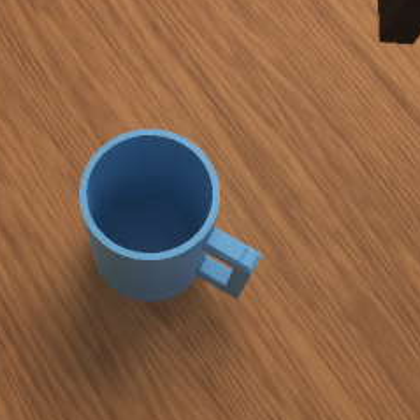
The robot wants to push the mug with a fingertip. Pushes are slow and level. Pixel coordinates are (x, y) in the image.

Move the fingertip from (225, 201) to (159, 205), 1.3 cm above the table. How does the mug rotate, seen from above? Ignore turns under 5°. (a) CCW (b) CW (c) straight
a

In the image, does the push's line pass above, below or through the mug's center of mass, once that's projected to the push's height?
Above it

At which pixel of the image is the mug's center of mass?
(159, 231)

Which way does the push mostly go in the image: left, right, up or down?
left
